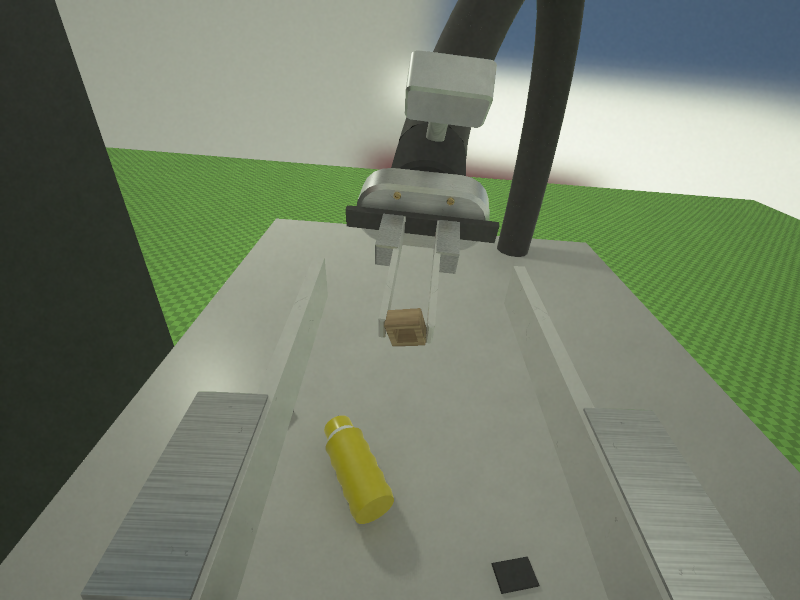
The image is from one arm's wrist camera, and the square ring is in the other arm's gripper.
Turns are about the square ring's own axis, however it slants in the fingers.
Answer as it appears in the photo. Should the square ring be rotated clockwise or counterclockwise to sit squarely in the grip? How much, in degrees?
clockwise, 16°
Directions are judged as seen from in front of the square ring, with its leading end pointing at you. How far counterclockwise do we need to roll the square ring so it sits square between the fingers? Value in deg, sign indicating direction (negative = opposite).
-16
